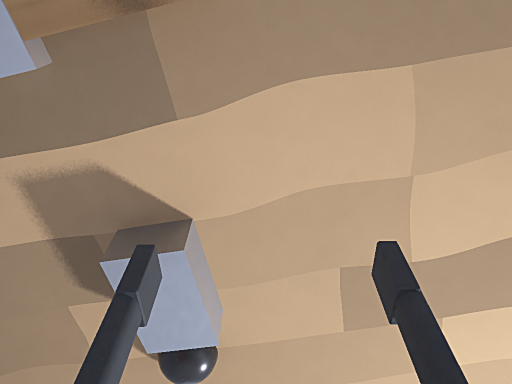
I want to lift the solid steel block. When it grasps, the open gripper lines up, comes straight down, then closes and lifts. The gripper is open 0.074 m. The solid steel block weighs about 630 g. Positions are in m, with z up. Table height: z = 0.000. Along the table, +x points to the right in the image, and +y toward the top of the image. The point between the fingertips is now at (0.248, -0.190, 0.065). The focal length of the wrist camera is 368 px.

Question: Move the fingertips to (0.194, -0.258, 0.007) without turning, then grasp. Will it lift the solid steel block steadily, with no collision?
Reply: Yes.

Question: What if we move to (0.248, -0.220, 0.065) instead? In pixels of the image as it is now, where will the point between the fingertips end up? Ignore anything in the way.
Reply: (264, 319)

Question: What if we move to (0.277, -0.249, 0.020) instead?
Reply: (317, 288)

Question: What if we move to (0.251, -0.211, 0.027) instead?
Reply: (270, 239)

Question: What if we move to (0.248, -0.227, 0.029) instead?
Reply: (264, 269)
